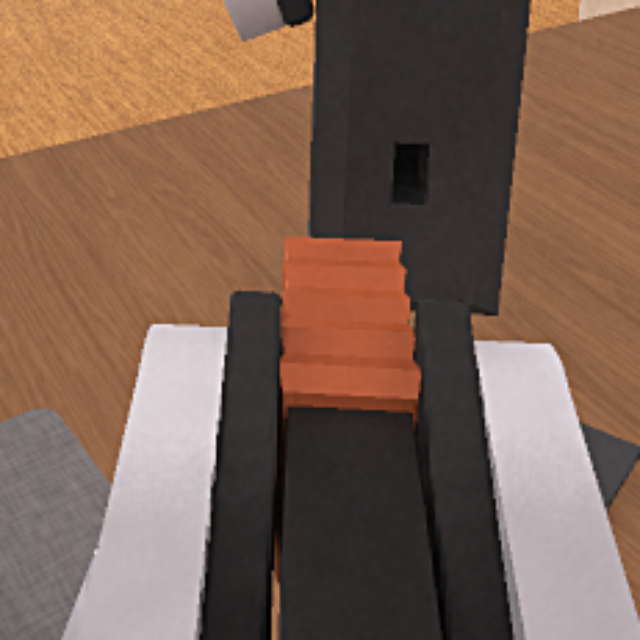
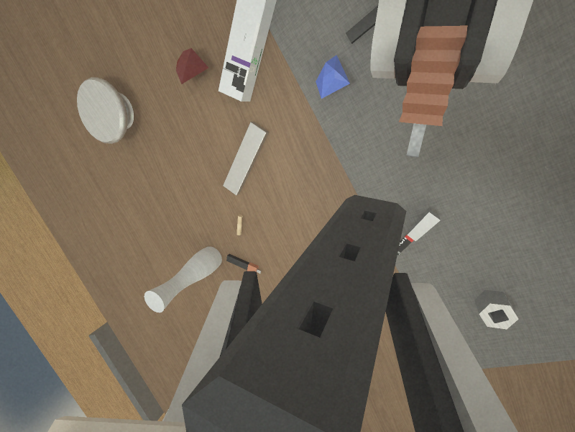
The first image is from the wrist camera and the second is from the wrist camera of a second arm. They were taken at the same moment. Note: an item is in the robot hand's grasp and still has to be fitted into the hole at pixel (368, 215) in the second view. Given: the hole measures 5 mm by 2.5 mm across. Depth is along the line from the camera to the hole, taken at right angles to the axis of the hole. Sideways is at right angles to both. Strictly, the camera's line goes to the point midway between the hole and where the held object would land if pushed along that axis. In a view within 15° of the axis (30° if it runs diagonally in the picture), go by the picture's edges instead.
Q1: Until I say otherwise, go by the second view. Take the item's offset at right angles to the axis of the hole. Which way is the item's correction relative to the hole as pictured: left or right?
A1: Left

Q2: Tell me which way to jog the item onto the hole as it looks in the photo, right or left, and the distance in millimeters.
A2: Left, 5.8 millimeters
